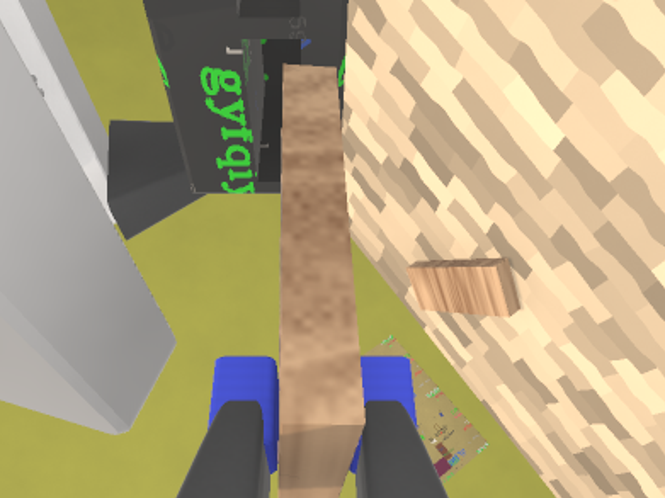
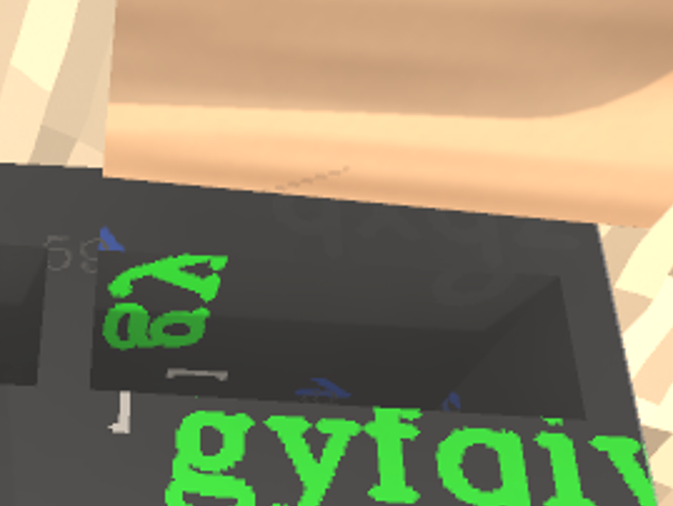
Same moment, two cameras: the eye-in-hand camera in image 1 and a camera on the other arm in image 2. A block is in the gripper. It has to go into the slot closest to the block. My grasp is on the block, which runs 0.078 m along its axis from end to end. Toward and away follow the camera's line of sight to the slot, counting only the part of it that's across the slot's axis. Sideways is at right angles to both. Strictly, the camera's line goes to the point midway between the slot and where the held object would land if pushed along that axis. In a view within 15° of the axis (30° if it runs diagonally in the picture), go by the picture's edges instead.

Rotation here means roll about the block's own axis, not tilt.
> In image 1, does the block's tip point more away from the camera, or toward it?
away
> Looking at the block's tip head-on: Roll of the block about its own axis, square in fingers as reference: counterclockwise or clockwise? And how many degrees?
4° counterclockwise
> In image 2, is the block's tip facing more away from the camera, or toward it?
away
